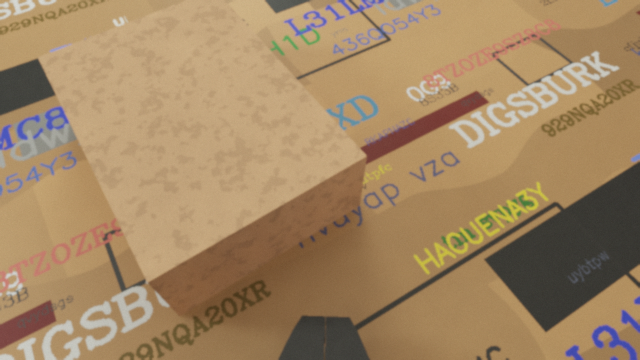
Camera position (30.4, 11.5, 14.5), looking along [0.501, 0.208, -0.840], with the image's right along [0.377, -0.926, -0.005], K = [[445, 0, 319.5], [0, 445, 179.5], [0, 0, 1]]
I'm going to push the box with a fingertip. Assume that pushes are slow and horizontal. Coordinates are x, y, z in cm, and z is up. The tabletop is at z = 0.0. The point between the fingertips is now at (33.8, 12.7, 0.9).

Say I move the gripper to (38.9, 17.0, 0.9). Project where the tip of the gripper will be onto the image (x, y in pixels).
(272, 155)

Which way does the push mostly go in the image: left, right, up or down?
up

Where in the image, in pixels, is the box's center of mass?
(199, 131)

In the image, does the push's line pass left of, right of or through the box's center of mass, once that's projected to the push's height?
Right of it

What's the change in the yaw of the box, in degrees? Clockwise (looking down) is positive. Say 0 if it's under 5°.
-15

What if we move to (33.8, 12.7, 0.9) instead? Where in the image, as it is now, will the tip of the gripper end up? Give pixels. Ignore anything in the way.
(325, 326)

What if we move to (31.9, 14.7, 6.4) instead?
(191, 301)
